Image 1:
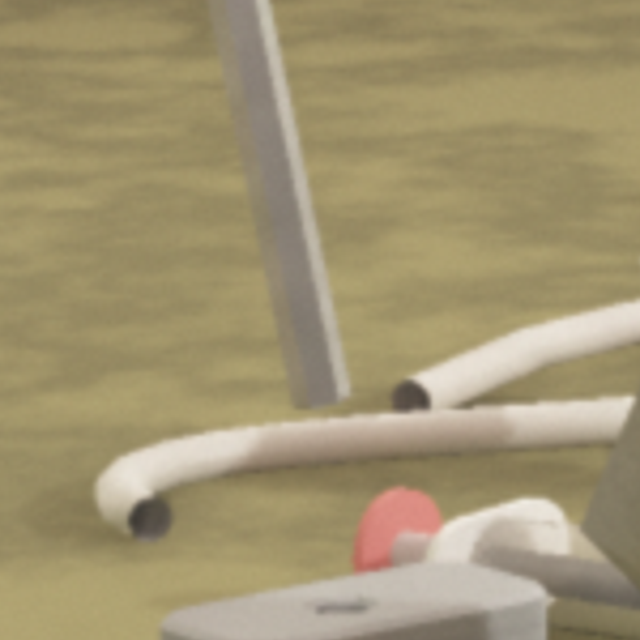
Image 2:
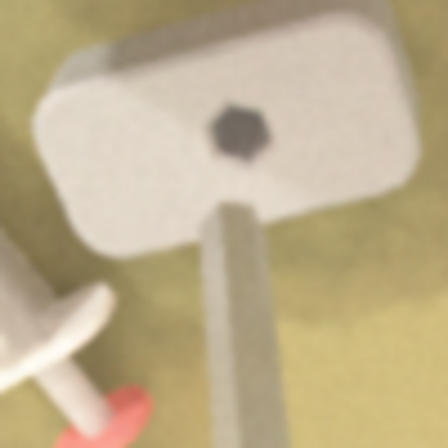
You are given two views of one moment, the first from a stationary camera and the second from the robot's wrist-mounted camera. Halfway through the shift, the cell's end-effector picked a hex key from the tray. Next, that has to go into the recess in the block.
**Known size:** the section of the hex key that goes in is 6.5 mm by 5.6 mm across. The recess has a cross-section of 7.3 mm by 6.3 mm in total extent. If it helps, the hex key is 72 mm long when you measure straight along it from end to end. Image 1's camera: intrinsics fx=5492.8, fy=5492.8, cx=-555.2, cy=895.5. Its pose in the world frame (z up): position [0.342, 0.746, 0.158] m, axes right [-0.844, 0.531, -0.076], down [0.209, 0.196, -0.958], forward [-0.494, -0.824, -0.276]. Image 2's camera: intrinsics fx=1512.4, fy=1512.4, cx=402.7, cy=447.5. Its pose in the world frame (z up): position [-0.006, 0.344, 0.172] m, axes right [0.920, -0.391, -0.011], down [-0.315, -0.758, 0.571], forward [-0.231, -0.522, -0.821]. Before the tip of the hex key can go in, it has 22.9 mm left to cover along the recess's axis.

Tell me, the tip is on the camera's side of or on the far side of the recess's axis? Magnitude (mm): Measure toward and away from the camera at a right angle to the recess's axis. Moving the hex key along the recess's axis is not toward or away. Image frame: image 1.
Camera's side, 1 mm
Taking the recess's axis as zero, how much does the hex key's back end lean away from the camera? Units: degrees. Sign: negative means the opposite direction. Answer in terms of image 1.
3
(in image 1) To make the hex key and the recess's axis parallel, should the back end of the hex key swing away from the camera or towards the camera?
Towards
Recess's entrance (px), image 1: (341, 604)
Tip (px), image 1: (322, 404)
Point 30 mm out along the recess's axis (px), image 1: (332, 338)
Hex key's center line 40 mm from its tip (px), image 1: (247, 46)
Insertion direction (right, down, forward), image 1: [0.08, 0.96, 0.28]
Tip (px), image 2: (231, 224)
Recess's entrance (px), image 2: (240, 135)
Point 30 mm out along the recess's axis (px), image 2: (209, 261)
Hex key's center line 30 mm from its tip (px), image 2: (249, 413)
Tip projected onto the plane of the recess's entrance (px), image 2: (252, 132)
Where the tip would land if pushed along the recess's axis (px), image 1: (329, 606)
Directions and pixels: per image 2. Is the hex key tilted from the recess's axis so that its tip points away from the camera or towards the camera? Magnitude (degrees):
Towards, 3°
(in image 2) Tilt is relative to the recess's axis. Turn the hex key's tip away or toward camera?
away
